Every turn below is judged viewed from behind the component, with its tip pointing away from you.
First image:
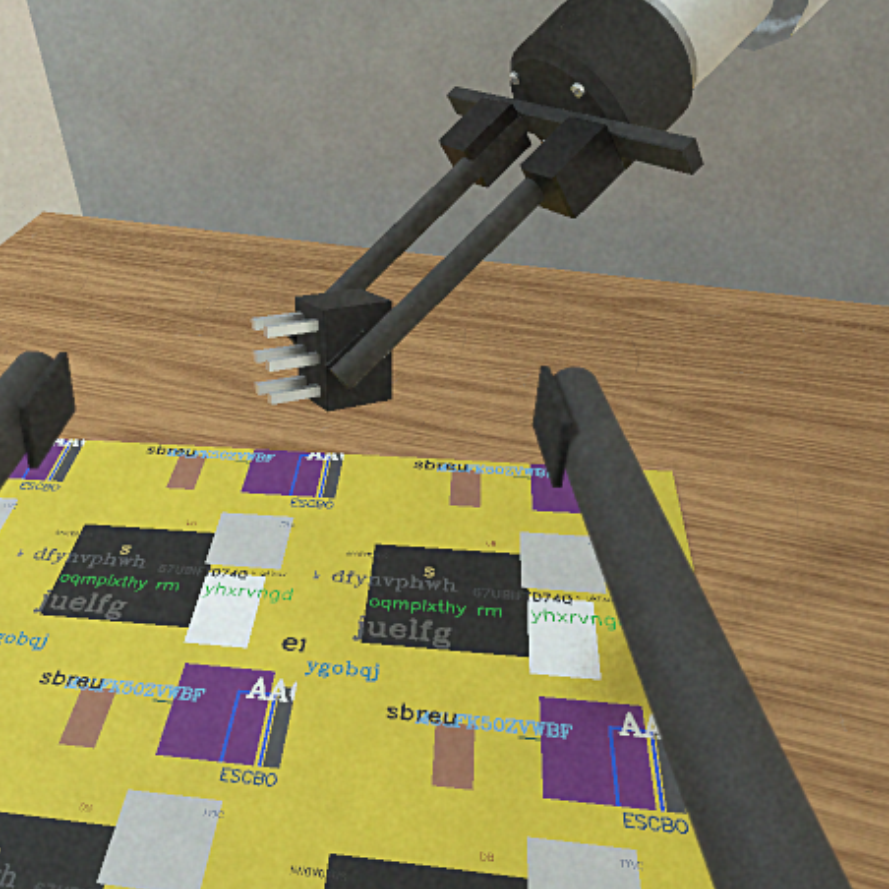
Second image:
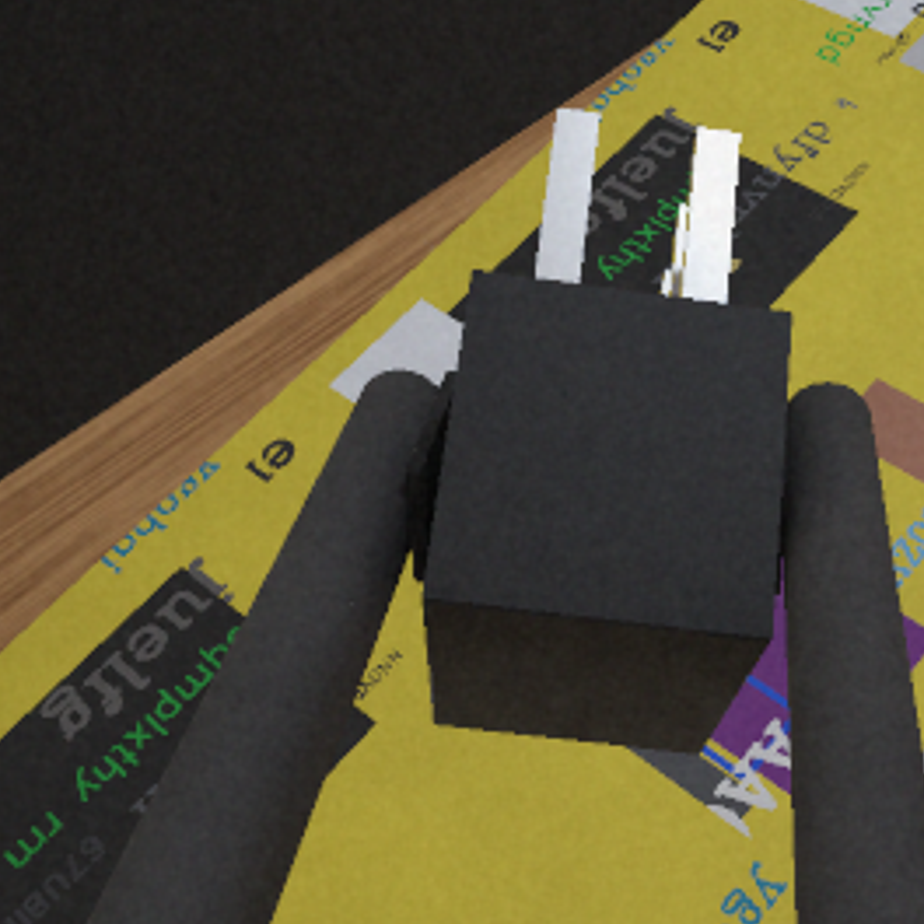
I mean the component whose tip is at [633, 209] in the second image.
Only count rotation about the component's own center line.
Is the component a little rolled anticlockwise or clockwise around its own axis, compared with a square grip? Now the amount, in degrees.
clockwise, 8.0 degrees
